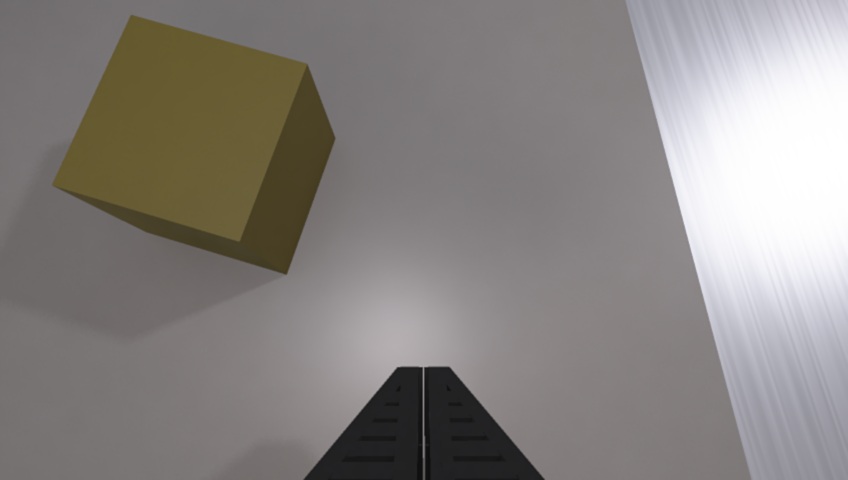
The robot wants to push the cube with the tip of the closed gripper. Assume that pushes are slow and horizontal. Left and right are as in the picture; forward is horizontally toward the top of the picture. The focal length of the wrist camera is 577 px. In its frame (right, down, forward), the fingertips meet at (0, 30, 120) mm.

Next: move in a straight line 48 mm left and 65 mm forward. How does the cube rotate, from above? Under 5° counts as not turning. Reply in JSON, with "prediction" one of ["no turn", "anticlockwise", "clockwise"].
{"prediction": "anticlockwise"}

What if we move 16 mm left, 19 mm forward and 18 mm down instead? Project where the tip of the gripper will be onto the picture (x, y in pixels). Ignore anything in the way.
(357, 305)

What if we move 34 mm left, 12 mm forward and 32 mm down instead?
(297, 334)

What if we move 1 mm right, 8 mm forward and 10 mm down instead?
(427, 348)

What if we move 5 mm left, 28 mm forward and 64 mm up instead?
(376, 135)
